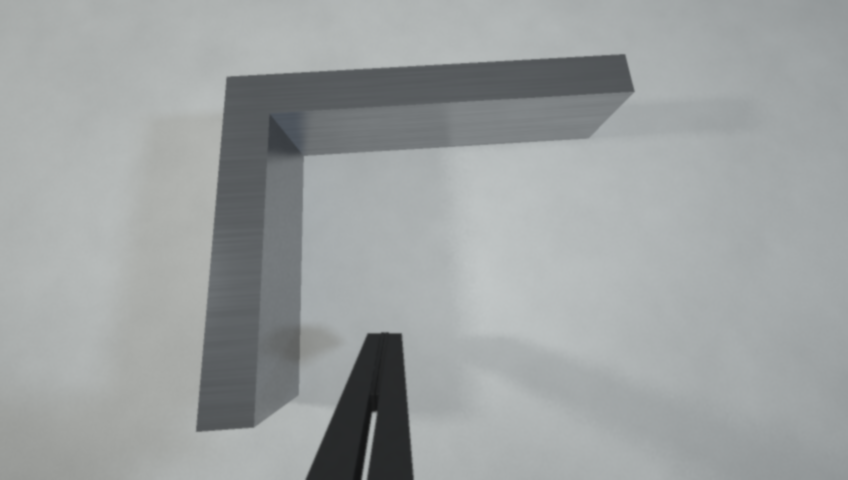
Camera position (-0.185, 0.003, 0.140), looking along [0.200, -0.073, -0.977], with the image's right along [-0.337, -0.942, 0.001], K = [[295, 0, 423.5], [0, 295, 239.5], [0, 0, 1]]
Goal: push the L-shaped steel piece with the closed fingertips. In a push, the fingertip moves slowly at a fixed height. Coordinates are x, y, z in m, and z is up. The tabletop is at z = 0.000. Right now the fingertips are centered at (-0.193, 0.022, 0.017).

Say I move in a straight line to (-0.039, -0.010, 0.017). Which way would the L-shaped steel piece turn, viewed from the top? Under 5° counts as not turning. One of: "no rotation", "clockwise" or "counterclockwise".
no rotation

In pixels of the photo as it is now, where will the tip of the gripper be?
(352, 18)

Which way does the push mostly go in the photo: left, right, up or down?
up
